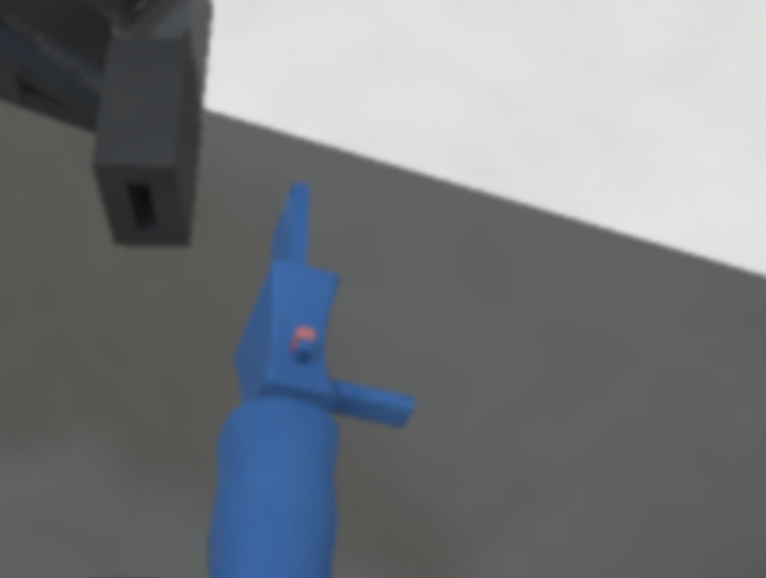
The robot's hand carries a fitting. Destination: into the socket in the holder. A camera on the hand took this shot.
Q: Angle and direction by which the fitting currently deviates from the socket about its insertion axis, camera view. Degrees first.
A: 19° clockwise

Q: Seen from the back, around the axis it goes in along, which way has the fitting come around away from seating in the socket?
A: Clockwise

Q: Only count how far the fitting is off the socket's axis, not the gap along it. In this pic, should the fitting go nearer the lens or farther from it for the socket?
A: Farther

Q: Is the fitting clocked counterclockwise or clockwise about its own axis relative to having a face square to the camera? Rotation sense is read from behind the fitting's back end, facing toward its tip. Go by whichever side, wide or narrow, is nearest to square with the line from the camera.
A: clockwise

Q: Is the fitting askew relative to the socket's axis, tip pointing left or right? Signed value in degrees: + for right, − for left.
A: 1

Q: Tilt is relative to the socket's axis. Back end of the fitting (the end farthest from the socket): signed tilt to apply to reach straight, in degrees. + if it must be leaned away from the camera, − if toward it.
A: 11°

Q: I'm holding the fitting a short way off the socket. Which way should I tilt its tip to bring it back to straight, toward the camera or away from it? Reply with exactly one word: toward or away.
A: toward
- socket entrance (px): [142, 207]
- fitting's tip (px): [290, 209]
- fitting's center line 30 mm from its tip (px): [272, 540]
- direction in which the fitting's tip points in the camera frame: [0.02, -0.75, 0.66]

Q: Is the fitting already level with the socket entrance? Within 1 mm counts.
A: yes
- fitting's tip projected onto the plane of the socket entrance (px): [291, 201]
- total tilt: 11 degrees
